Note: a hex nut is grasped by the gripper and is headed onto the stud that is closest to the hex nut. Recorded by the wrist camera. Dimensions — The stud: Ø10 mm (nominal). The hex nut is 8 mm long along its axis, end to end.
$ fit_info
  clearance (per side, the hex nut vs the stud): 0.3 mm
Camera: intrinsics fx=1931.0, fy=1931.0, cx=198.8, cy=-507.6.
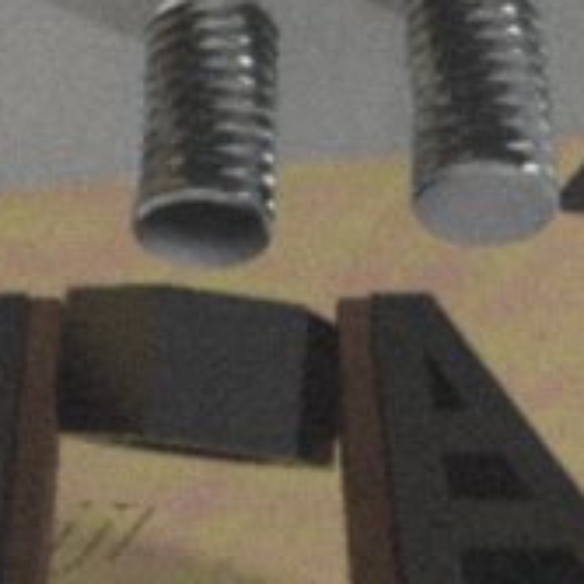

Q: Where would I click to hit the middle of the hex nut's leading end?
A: [206, 305]

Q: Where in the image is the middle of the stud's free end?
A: [201, 235]

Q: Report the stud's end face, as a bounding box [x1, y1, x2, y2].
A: [130, 196, 273, 272]

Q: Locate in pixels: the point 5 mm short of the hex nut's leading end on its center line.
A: [198, 390]

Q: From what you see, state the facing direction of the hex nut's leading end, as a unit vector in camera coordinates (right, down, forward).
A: [0.11, -0.87, 0.49]

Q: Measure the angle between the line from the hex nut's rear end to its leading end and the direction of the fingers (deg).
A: 37°

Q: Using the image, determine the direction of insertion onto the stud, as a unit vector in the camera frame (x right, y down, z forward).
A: [0.05, -0.64, 0.77]

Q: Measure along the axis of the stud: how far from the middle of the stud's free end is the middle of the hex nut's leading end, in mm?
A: 5 mm

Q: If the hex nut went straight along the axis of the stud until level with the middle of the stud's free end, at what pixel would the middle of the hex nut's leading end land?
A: [210, 231]

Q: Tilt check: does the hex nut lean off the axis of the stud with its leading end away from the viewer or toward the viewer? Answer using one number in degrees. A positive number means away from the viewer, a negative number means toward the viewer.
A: -21

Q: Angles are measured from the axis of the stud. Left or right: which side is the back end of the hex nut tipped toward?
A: Left

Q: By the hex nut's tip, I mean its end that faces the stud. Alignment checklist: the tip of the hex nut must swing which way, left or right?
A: left

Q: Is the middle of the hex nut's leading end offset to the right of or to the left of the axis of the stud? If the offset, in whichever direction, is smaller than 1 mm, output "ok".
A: ok

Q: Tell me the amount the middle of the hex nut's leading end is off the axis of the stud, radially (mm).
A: 1 mm
